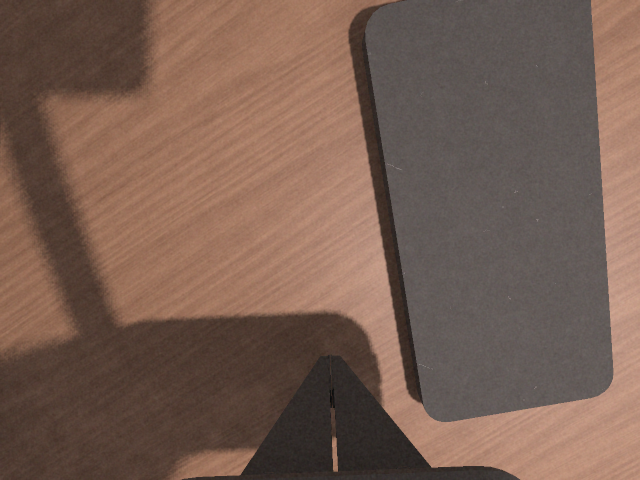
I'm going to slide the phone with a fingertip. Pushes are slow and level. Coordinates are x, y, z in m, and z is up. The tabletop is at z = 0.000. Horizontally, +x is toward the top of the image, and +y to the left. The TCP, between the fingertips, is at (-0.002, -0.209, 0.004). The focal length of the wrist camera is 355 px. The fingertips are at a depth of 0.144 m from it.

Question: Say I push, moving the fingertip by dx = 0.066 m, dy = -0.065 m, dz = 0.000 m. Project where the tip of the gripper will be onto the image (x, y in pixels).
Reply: (503, 200)

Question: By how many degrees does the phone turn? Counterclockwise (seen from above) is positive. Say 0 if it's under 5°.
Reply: 0

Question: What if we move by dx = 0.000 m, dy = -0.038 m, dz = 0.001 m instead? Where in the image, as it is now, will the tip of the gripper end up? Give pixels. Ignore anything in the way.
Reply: (424, 364)

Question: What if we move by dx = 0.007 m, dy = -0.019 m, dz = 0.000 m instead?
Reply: (377, 347)

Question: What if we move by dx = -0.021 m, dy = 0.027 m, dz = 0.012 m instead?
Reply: (259, 430)

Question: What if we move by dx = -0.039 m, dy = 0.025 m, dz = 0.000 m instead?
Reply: (272, 447)
